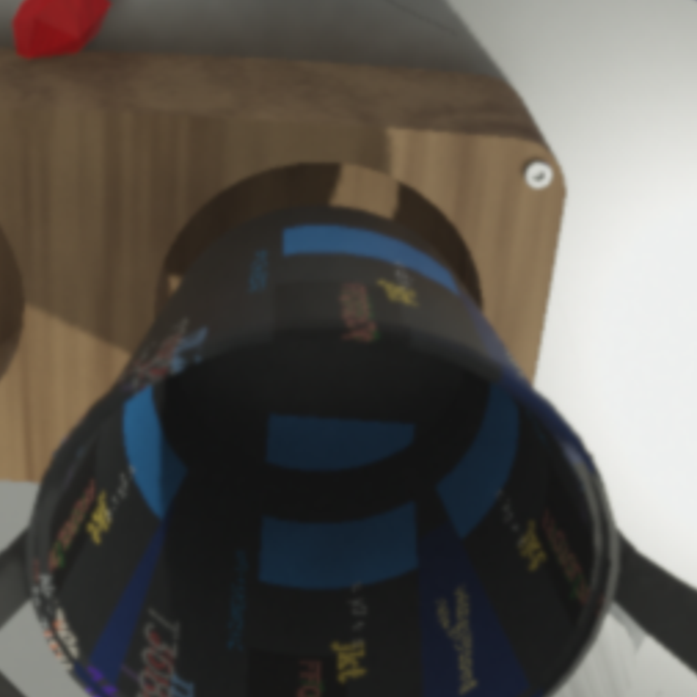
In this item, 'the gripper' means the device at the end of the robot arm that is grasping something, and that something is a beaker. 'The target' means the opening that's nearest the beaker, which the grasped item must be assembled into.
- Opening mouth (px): (319, 318)
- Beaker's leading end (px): (320, 346)
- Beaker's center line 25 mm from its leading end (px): (321, 432)
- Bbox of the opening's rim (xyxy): [155, 162, 483, 456]
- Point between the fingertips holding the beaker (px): (323, 462)
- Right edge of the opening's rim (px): (483, 313)
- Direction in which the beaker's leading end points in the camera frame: [0.04, -0.54, 0.84]
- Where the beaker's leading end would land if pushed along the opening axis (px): (319, 315)
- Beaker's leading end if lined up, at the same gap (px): (320, 348)

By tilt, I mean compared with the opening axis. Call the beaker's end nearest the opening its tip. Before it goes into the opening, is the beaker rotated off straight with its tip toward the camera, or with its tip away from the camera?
It's rotated with its tip toward the camera.

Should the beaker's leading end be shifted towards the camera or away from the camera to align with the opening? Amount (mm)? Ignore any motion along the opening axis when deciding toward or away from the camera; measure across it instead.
0 mm

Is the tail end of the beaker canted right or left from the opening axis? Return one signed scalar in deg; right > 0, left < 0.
-0.5
